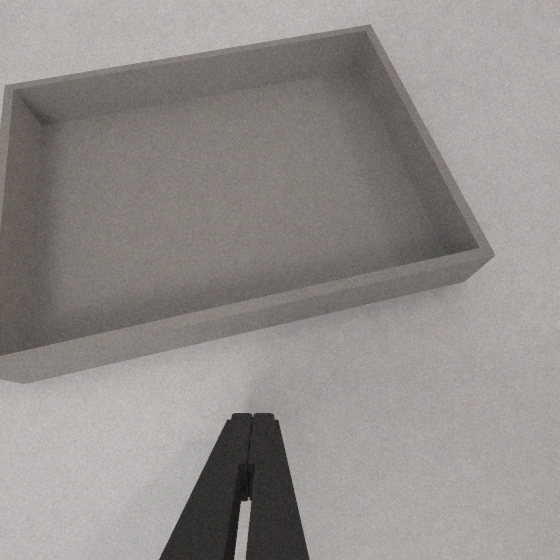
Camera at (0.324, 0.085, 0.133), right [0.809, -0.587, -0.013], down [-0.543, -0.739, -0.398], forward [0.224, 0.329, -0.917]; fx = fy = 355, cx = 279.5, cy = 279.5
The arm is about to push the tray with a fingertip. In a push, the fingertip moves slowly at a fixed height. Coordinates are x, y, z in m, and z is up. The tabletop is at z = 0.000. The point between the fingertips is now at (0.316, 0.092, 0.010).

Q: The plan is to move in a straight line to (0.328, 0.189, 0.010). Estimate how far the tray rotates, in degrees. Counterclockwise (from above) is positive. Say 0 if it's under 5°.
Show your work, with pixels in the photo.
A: The push goes from (253, 430) to (145, 208).
In the photo, it goes mostly up.
The center of mass is at (224, 186). Projected to the push's height, it's at (223, 180).
The push's line passes left of the center of mass.
Pushing up, left of the center of mass, turns it clockwise.
Answer: -27
